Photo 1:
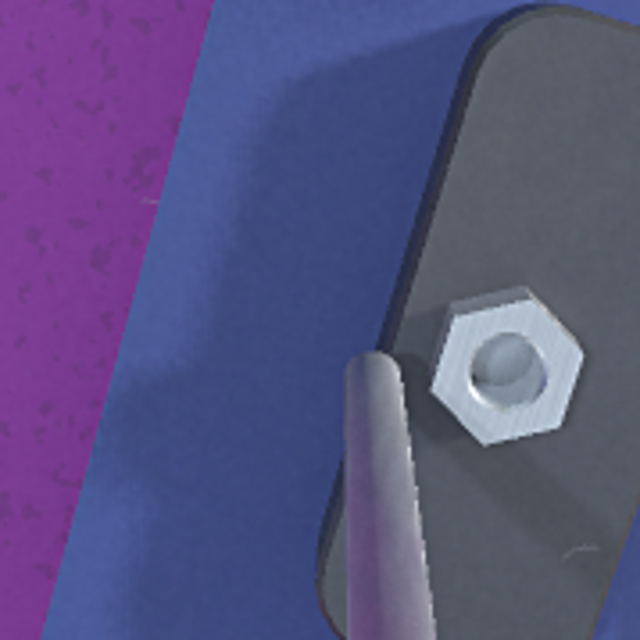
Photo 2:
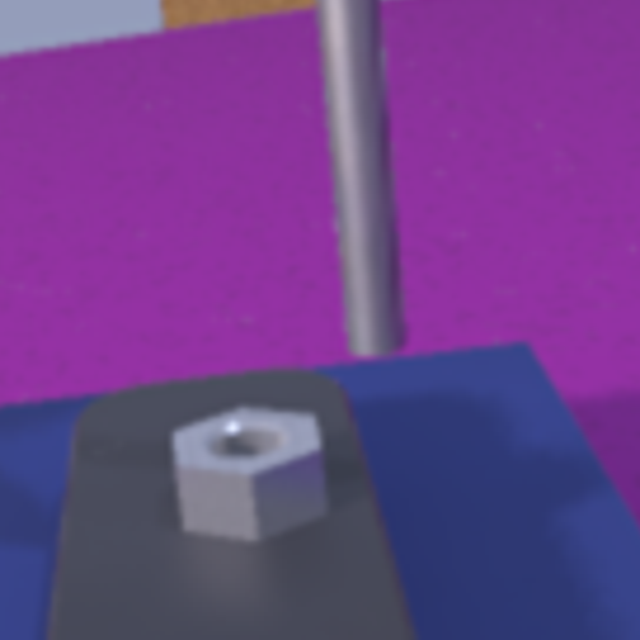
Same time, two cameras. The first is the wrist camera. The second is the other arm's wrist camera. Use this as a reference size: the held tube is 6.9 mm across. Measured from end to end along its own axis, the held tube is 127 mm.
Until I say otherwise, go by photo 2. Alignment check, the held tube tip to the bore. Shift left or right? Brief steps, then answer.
Tip at (377, 345), bore at (246, 439)
Gap along the axis ≈ 8.4 mm
Pushed straight in, it lands at (383, 411)
Its miss has a component of 139.6 px right
Scale that way ≈ 8.46 px/mm
Offset = 139.6 / 8.46 = 16.5 mm
So: left

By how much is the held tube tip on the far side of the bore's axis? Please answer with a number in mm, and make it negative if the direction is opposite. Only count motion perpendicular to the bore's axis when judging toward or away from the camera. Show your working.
Photo 2: tip at (377, 345), bore at (246, 439)
Photo 1: tip at (371, 379), bore at (507, 372)
Let g be the gap along the axis, d the offset away from photo 2's camera, and s the offset to the right in photo 2
s ≈ 16.5 mm
In photo 2 it looks 9.1 mm out along the axis: 0.92 g + 0.4 d - 0.02 s = 9.1
In photo 1 it looks -4.7 mm out along the axis: 0.26 g + 0.75 d - 0.61 s = -4.7
Solving: g = 8.4 mm, d = 4.2 mm
So: 4.2
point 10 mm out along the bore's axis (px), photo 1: (514, 393)
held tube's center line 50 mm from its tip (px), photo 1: (381, 509)
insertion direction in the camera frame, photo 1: [-0.02, -0.25, 0.97]
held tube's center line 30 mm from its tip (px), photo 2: (356, 92)
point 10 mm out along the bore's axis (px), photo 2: (236, 360)
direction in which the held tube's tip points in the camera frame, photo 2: [0.14, 0.92, 0.37]
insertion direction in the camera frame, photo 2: [0.14, 0.92, 0.37]
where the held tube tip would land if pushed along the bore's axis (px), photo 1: (370, 362)

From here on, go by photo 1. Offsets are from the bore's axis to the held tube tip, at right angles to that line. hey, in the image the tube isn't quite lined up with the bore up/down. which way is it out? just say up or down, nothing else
up

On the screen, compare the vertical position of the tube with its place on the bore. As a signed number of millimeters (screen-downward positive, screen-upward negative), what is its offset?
-1.5 mm
